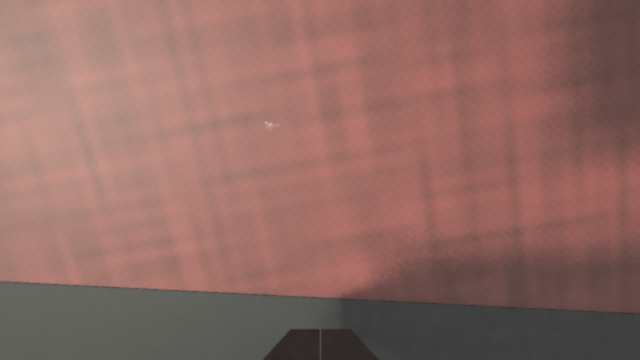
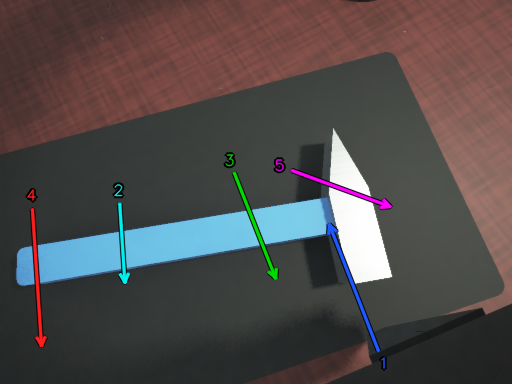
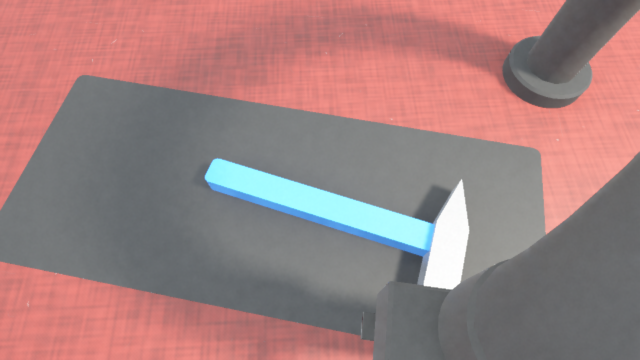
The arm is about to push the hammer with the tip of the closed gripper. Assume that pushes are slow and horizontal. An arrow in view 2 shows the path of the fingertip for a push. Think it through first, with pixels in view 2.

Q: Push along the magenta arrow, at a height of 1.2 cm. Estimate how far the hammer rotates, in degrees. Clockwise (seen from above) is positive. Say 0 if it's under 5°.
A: Center of mass: (329, 220)
Path: (292, 170) to (390, 206)
Looking along the push, its line passes 2.7 cm left of the center of mass.
Pushing on the left turns it clockwise.
Answer: 55
